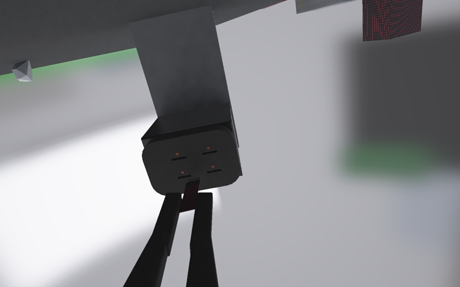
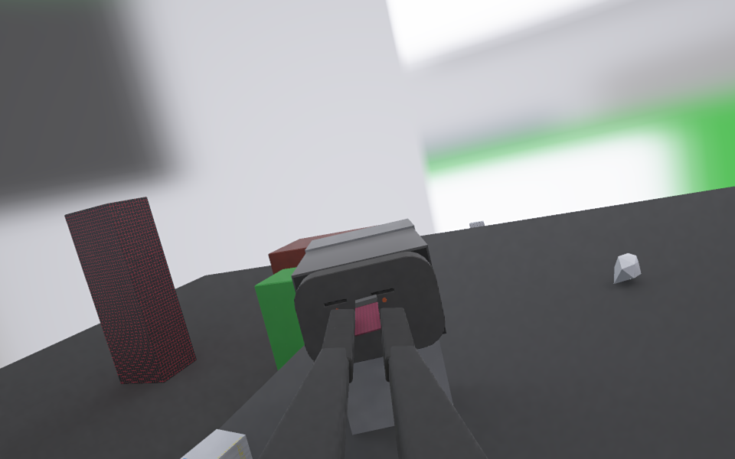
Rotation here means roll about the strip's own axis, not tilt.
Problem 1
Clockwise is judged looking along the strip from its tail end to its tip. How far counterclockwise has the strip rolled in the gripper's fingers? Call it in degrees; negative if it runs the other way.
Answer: 14.7
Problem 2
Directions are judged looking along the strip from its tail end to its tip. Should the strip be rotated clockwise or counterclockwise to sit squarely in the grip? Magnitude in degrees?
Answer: Clockwise, 14.7°
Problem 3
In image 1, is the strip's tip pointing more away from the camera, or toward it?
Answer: Away
